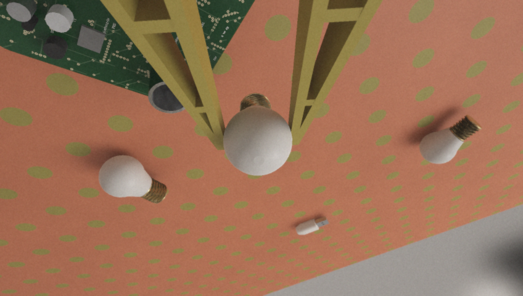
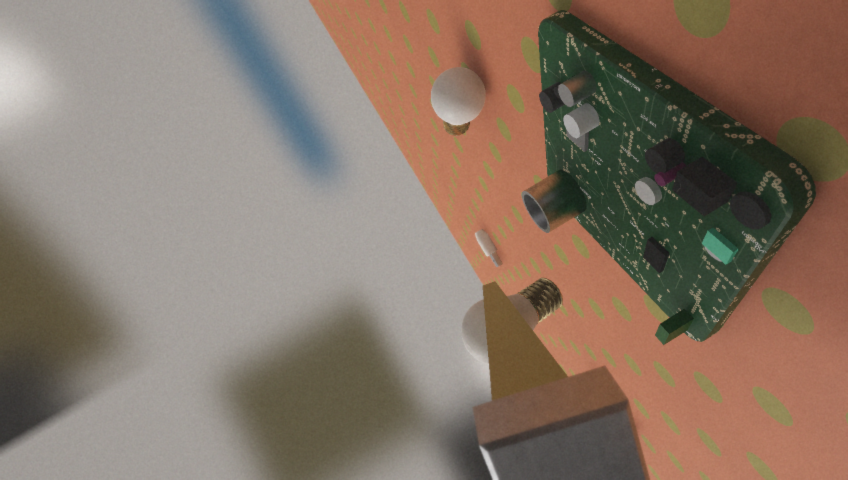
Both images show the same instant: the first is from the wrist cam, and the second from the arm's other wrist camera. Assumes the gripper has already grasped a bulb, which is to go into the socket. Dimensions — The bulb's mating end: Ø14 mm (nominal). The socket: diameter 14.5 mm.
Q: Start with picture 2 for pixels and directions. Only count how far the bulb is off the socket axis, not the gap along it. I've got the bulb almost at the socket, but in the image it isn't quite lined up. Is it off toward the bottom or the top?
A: bottom
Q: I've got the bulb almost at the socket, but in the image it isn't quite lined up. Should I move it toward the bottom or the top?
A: top
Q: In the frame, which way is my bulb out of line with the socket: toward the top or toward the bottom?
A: bottom
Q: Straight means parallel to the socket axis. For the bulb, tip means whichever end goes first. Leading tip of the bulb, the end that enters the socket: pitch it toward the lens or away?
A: Toward the lens
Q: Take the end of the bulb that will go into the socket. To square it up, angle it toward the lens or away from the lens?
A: Toward the lens
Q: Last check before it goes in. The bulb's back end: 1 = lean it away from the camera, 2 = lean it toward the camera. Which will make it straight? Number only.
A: 1
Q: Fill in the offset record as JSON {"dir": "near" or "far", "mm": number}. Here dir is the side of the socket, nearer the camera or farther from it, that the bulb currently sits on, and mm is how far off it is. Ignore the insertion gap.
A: {"dir": "far", "mm": 22.6}
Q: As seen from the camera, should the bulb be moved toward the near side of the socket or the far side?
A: near
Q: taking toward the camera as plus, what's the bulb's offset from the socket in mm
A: -22.6 mm
